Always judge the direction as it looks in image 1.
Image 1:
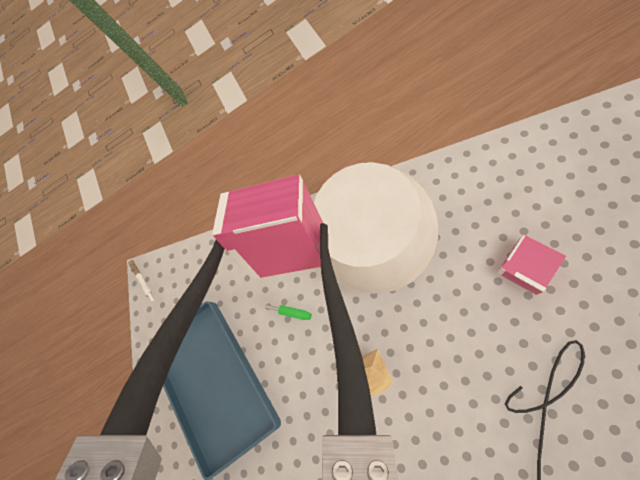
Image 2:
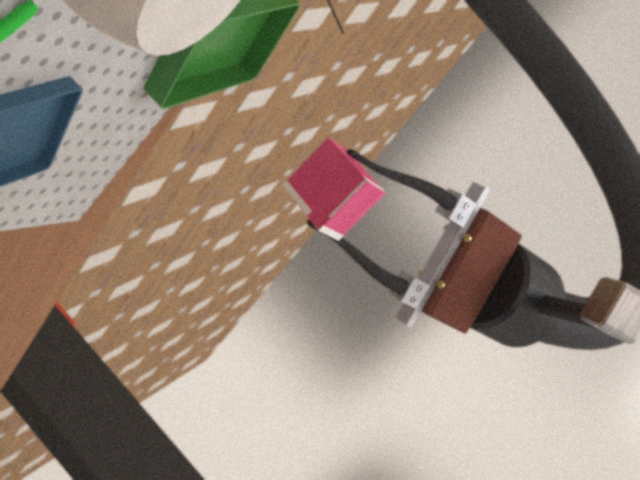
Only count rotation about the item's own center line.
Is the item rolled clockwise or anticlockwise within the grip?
anticlockwise

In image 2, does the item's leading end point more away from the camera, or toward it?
toward
